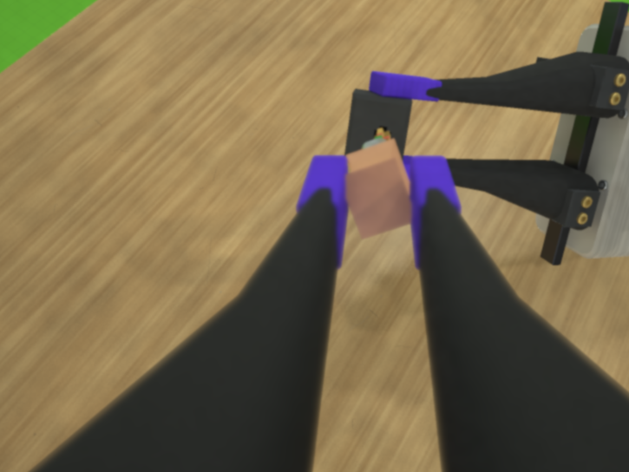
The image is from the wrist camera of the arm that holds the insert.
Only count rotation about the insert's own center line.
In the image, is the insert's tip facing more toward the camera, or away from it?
away
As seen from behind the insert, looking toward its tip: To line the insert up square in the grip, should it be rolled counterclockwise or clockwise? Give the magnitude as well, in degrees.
20.0 deg clockwise
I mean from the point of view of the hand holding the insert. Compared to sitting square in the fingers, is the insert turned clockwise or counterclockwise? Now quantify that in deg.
20.0 deg counterclockwise
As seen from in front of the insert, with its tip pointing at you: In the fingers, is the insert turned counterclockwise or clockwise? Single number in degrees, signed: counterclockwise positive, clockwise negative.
-20.0
